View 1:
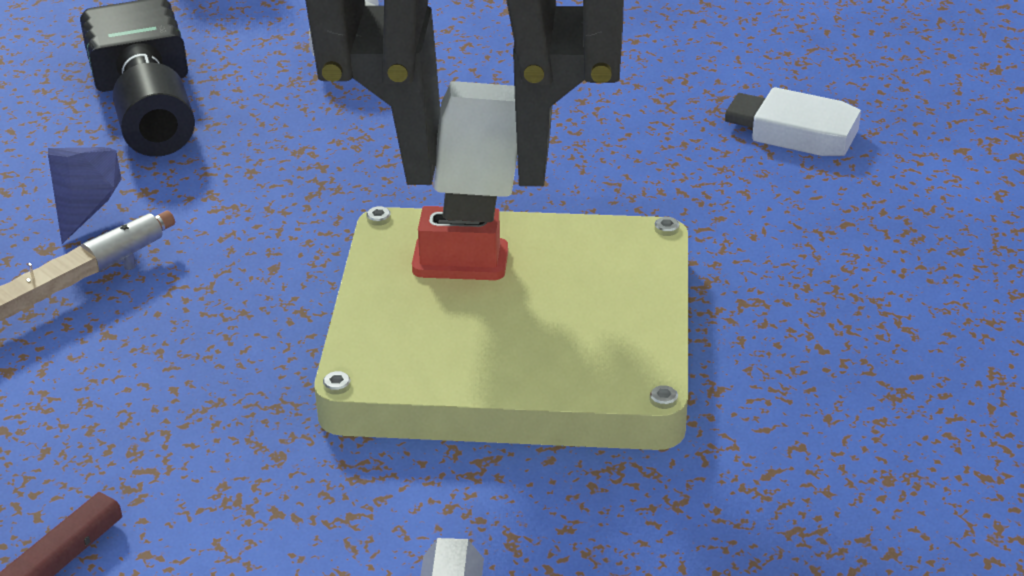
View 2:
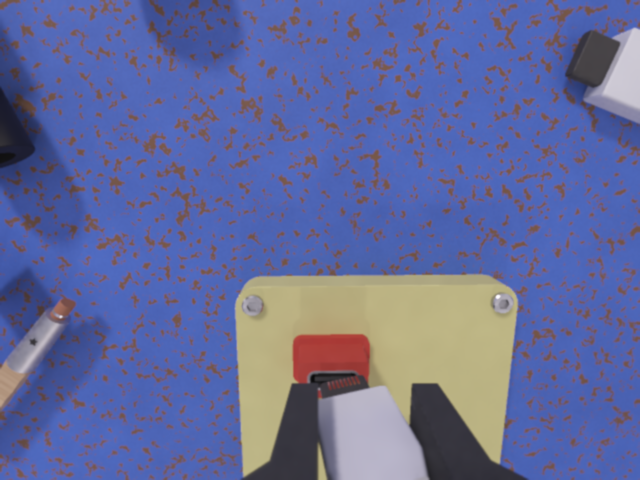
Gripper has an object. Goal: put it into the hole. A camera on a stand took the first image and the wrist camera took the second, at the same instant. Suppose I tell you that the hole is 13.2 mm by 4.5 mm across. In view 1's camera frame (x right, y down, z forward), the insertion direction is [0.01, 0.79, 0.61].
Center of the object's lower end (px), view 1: (468, 216)
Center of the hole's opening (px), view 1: (458, 219)
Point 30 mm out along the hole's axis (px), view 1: (454, 116)
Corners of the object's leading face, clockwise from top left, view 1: (442, 210), (493, 213), (493, 223), (442, 220)
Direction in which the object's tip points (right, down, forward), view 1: [-0.12, 0.79, 0.61]
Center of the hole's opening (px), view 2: (333, 380)
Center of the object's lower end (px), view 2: (342, 384)
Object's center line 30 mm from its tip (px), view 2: (376, 473)
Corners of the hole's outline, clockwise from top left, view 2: (309, 373), (357, 372), (357, 387), (309, 388)
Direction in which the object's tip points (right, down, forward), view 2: [-0.16, -0.19, 0.97]
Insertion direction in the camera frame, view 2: [-0.03, -0.20, 0.98]
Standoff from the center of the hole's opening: 1 mm
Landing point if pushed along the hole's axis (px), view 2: (342, 382)
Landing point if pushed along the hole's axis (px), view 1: (468, 221)
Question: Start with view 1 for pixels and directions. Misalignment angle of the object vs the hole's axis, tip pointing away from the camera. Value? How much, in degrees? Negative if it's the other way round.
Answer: 1
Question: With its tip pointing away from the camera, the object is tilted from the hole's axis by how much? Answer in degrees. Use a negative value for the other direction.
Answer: 1
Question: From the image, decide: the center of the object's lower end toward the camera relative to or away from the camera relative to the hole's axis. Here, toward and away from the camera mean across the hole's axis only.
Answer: Toward
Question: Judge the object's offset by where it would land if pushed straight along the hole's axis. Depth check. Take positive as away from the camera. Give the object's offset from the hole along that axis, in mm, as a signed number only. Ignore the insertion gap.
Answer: -1
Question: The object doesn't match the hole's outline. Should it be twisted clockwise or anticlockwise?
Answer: clockwise
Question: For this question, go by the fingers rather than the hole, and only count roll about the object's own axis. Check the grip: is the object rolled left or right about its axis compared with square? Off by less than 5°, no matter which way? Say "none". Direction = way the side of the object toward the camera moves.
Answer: Right
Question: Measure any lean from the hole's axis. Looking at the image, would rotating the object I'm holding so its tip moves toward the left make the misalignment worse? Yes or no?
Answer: Yes
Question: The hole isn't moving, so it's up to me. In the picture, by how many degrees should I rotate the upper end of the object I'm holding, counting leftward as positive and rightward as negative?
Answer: 8°
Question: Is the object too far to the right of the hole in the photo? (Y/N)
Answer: Y
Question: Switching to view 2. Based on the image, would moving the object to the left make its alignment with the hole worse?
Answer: No
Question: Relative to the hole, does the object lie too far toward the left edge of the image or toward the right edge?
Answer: It lies too far toward the right edge.
